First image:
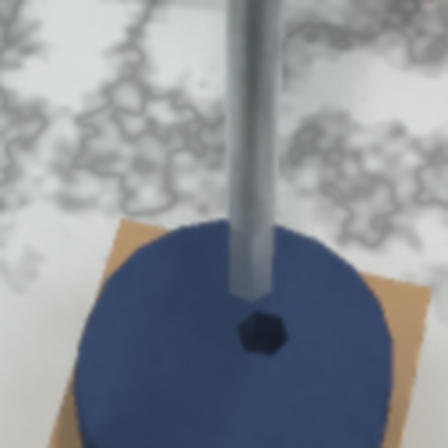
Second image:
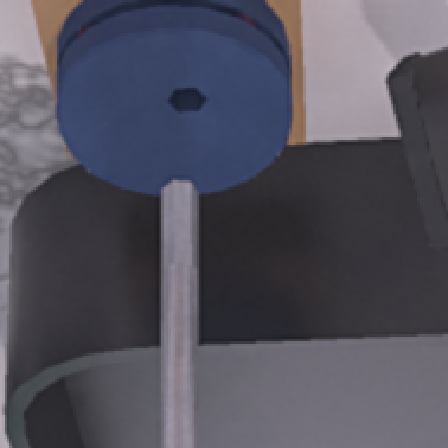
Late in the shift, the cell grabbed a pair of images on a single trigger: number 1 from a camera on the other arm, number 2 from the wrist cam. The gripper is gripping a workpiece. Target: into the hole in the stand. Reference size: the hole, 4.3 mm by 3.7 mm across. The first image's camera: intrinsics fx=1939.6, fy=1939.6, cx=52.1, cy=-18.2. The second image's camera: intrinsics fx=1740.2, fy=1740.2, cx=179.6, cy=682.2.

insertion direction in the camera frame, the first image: [0.07, 0.61, 0.79]
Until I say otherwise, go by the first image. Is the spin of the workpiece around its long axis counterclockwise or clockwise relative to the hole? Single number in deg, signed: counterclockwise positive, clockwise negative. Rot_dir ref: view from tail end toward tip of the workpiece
-14
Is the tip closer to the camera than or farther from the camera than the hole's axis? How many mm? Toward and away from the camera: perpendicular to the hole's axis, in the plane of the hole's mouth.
1 mm closer
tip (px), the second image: (180, 188)
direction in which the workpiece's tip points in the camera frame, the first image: [0.07, 0.61, 0.79]
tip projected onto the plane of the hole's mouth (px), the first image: (248, 344)
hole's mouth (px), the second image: (187, 100)
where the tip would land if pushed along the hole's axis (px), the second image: (180, 108)
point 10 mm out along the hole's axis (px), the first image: (264, 270)
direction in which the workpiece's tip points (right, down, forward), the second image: [0.00, -0.94, 0.34]
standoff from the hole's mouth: 10 mm
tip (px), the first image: (250, 282)
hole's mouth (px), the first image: (262, 333)
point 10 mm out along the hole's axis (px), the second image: (187, 181)
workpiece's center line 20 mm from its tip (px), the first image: (252, 135)
